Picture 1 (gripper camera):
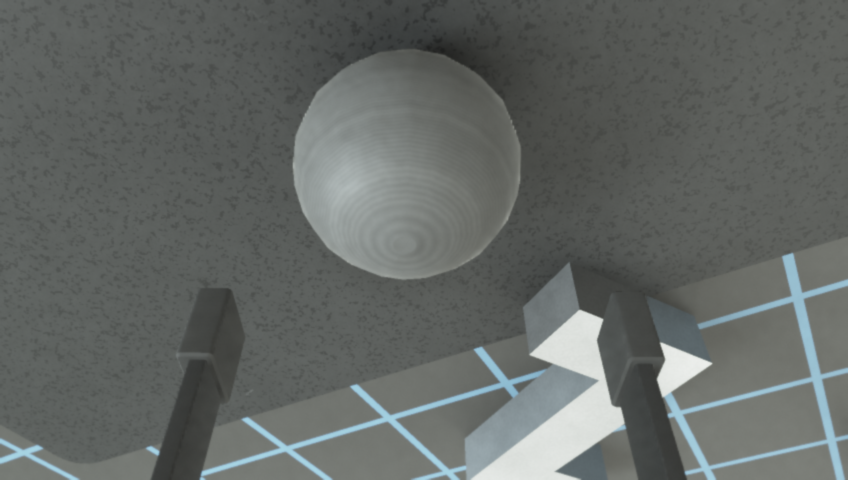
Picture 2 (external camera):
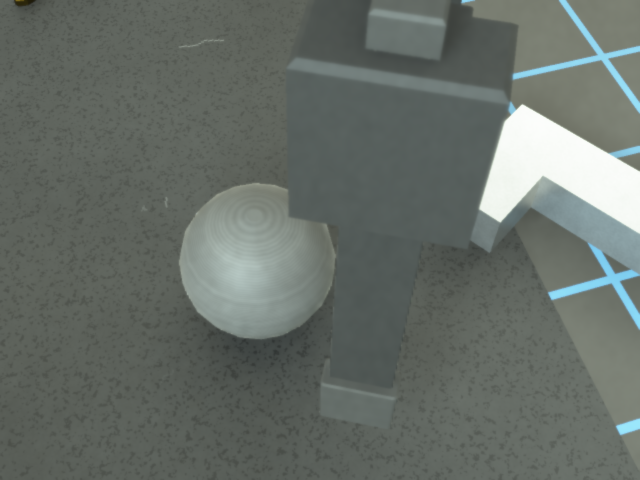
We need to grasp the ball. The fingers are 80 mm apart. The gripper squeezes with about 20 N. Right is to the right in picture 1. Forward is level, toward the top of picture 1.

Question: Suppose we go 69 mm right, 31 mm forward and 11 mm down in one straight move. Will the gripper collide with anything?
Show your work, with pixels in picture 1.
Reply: Path of the gripper's tip: (421, 315) to (768, 174)
Height above the table: 29 mm to 18 mm
After 27 mm, a finger hits the ball at (341, 241).
Answer: Yes.
